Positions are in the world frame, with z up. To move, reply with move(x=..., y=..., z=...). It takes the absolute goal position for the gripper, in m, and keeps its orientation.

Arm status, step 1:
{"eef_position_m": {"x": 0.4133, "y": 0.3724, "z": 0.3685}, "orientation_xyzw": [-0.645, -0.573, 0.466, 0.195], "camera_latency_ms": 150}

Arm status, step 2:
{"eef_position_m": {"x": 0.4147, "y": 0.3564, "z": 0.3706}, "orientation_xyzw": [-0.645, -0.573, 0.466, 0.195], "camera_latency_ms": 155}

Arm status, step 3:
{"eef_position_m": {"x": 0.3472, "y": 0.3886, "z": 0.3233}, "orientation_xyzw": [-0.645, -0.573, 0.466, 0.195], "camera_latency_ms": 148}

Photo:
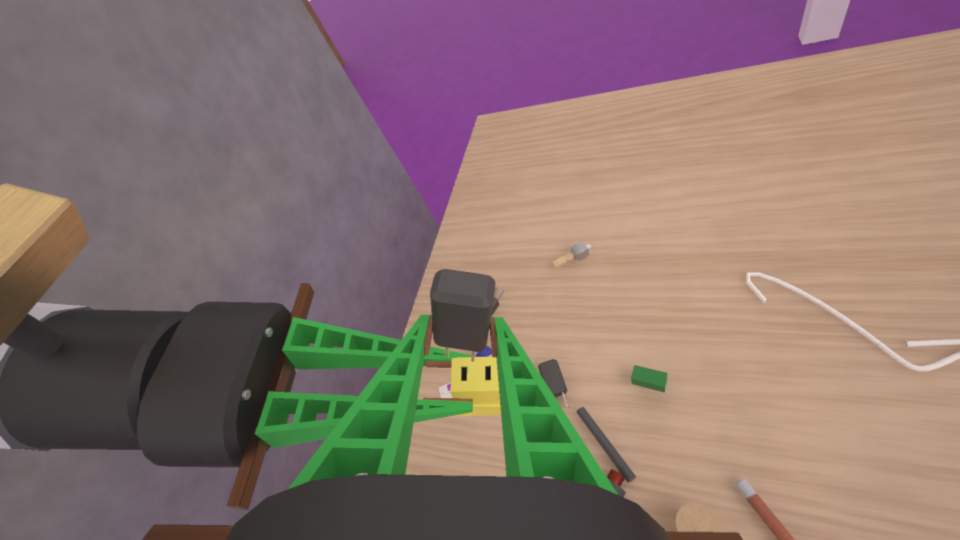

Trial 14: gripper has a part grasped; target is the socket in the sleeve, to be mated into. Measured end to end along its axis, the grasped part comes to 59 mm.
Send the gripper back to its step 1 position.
move(x=0.4133, y=0.3724, z=0.3685)
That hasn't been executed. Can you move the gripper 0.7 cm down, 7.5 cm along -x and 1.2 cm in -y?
move(x=0.2722, y=0.3766, z=0.3163)
